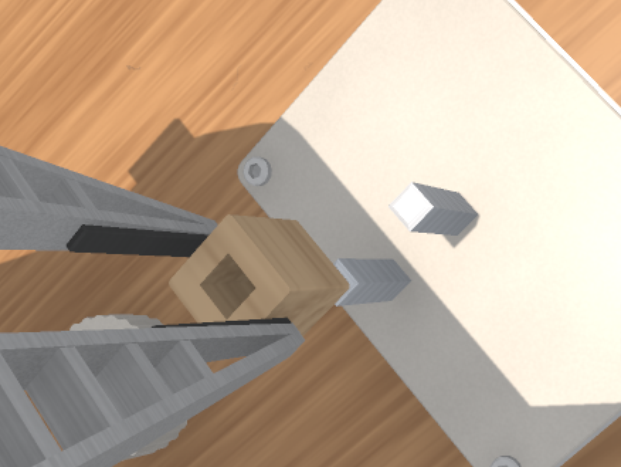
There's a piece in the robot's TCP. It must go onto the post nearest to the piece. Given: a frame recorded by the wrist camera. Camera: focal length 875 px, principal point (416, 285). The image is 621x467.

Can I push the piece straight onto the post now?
Yes. It's lined up and straight, so slide it straight on.
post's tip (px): (334, 282)
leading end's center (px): (294, 283)
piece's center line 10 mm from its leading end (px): (262, 284)
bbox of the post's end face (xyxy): [320, 265, 349, 299]
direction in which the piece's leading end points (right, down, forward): [0.38, -0.03, 0.92]
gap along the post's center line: 15.4 mm
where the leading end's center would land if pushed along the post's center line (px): (335, 281)
